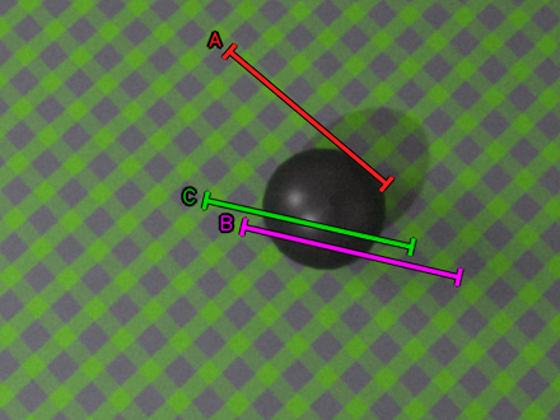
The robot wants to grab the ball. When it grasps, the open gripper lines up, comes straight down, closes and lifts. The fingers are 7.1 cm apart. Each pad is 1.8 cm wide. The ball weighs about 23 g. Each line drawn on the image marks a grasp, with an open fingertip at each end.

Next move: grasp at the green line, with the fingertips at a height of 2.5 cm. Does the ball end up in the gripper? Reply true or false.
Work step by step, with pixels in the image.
Open fingertips: (205, 200) and (411, 247)
Way in: clear.
The fingers overlap it by 1.7 cm from their tips.
Width at the pads: 4.1 cm
Once gripped, the pads press on it about 10° from head-on.
Weight: about 23 g
Center of mass: (323, 208), 0.7 cm horizontally from the middle of where it's gripped
The pads can hold that.
Answer: true
